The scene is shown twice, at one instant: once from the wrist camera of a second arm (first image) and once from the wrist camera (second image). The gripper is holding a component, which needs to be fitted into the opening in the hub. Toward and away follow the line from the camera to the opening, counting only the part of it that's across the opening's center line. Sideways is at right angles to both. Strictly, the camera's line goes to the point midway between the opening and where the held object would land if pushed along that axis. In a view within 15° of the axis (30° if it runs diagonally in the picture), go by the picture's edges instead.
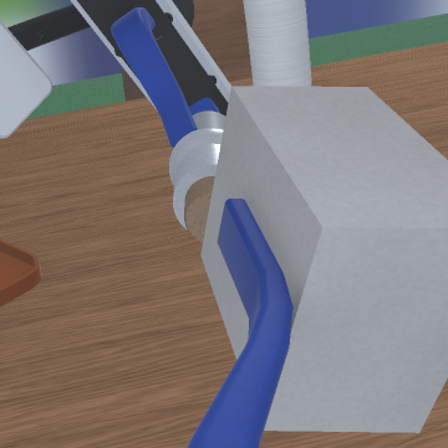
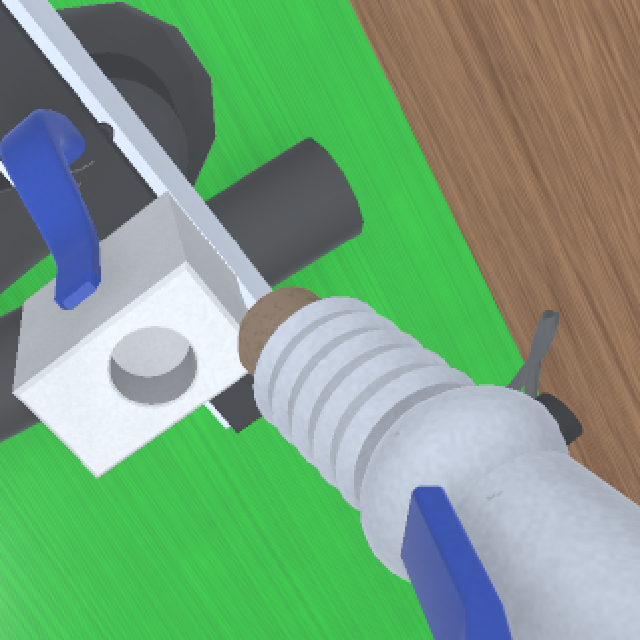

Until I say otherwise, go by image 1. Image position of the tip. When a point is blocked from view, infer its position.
(215, 219)

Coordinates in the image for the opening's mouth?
(272, 188)

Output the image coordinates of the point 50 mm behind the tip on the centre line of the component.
(209, 157)

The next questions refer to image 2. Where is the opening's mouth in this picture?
(153, 368)

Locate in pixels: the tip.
(280, 331)

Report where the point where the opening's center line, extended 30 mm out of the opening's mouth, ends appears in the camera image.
(168, 467)

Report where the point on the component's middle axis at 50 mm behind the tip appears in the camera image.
(533, 548)

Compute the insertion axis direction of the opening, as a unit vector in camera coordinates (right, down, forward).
[-0.05, -0.48, 0.87]

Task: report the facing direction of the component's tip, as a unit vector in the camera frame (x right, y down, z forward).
[-0.37, -0.48, 0.79]

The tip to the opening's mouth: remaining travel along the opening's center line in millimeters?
19.9 mm

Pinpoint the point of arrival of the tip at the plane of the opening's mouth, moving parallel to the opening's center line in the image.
(256, 278)

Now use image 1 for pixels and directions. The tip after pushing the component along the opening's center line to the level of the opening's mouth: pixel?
(240, 279)

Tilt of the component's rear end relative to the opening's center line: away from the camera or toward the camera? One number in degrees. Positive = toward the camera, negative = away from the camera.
-19

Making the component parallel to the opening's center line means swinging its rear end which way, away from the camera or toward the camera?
toward

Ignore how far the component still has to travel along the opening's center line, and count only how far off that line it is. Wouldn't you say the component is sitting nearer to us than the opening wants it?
No

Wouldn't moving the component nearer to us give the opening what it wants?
Yes

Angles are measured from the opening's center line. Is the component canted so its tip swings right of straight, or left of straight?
Left

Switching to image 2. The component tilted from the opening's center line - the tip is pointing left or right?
left

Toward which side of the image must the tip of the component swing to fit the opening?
Right

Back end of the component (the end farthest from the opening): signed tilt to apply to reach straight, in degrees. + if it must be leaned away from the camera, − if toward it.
-7°
